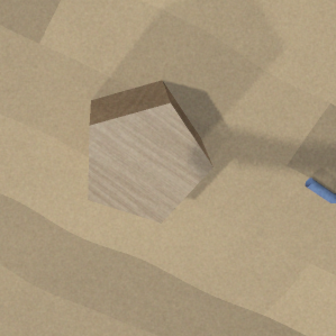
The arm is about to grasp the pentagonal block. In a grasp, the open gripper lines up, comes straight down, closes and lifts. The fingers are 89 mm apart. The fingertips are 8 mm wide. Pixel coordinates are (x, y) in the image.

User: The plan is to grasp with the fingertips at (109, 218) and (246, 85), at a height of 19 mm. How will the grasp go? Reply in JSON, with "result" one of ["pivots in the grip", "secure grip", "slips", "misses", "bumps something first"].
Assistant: {"result": "secure grip"}
